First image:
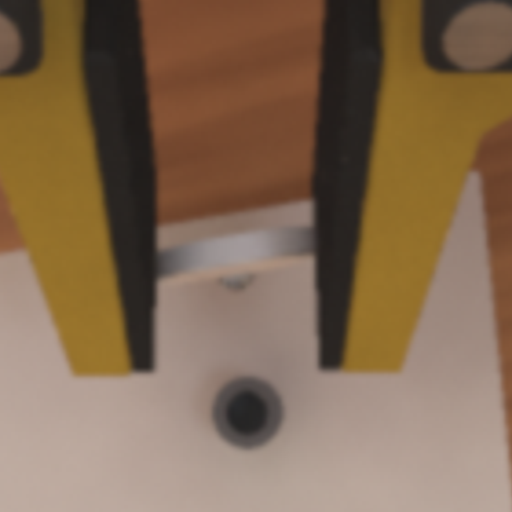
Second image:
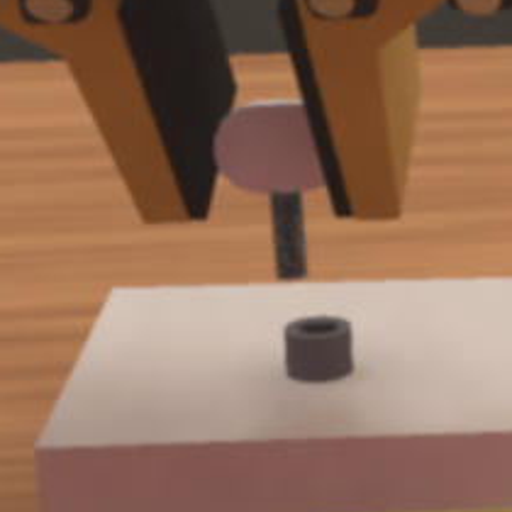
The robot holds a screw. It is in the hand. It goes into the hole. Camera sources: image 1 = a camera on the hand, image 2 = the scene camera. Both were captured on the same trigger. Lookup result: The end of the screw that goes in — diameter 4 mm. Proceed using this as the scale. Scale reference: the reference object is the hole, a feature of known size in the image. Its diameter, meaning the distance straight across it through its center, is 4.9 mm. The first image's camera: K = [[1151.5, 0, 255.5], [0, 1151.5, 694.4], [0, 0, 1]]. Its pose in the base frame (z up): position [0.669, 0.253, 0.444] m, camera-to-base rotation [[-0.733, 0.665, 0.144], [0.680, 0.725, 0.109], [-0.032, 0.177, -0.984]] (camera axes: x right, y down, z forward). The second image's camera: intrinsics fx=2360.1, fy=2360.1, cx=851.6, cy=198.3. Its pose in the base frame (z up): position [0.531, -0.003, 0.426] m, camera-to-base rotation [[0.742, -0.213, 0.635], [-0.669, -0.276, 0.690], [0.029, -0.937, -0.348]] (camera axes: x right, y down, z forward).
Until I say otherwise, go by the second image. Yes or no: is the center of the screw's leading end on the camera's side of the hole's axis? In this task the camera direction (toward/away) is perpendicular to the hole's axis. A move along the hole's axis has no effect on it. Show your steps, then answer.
Leading end at (292, 276), hole at (317, 327)
Gap along the axis ≈ 11.5 mm
Pushed straight in, it lands at (296, 367)
Its miss has a component of 39.1 px towards the camera
Scale that way ≈ 2.71 px/mm
Offset = 39.1 / 2.71 = 14.4 mm
Final answer: yes
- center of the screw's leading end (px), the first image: (235, 270)
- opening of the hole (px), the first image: (247, 413)
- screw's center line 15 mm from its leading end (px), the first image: (235, 256)
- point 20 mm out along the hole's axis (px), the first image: (242, 415)
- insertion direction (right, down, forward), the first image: [0.02, -0.25, 0.97]
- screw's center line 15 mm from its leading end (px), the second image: (282, 154)
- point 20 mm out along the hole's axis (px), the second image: (310, 174)
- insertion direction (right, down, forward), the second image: [-0.02, 0.96, 0.28]
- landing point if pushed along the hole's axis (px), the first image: (239, 281)
